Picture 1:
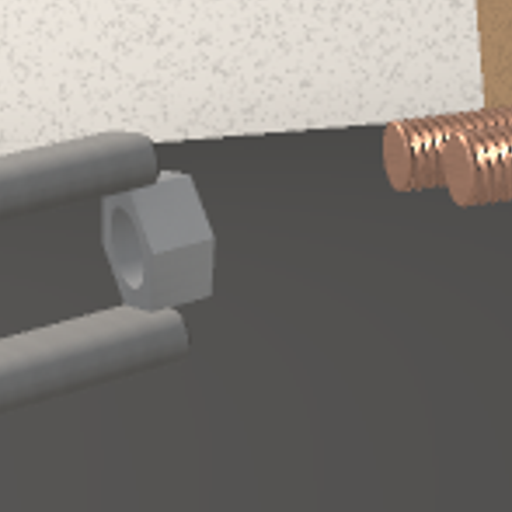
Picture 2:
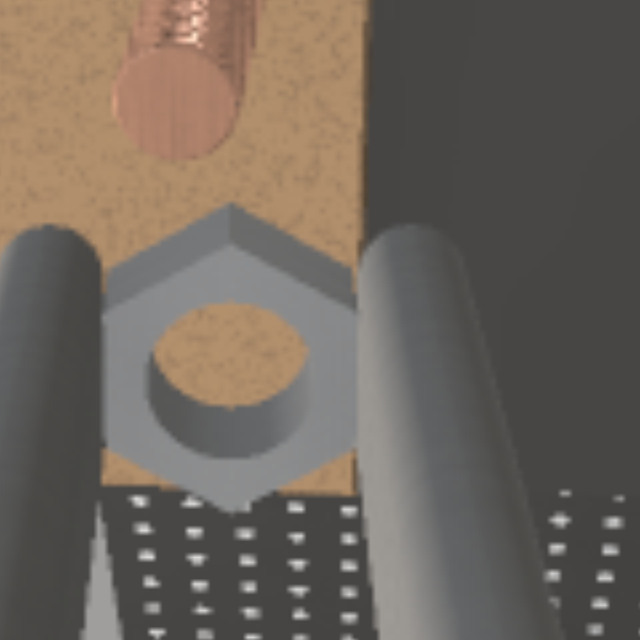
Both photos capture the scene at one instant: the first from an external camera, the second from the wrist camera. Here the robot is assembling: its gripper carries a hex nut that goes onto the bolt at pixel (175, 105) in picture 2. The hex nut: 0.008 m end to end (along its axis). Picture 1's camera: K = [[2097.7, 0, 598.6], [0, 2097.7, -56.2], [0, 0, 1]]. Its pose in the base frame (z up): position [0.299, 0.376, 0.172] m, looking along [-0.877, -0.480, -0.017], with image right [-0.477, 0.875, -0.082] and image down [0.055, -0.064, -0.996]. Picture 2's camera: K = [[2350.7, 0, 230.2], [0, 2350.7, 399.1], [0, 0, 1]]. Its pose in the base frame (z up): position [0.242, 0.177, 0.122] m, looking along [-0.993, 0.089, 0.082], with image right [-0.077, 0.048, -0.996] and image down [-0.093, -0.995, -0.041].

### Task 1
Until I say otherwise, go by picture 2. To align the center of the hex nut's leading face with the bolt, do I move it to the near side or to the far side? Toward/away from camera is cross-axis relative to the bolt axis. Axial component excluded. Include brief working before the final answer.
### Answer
Picture 2: leading end at (230,332), bolt at (175,105)
Picture 1: leading end at (188,231), bolt at (394,156)
Let g be the gap along the axis, d the offset away from picture 2's camera, and s the offset to the right in picture 2
s ≈ 7.5 mm
In picture 2 it looks 13.5 mm out along the axis: 0.41 g + 0.91 d - 0.05 s = 13.5
In picture 1 it looks 27.8 mm out along the axis: 0.94 g + 0.32 d + 0.11 s = 27.8
Solving: g = 27.8 mm, d = 2.7 mm
Answer: Near side
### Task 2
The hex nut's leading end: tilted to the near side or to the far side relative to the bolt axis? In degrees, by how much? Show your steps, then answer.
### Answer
If it were straight, the hex nut would be seen about 29° from end-on
It's seen about 22° from end-on
Its back end leans 29 - 22 = 7° to the near side, so its leading end points to the far side
Answer: Far side, 7°
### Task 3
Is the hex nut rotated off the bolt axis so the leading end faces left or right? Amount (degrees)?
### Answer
Left, 4°
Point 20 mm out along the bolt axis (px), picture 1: (250,175)
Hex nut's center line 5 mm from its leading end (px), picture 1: (152,241)
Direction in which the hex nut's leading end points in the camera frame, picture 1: [0.82, -0.17, 0.54]
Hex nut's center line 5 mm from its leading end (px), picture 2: (230,361)
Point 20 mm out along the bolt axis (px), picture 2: (142,220)
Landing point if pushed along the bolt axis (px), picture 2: (263,159)
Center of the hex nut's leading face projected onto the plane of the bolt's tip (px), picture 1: (388,203)
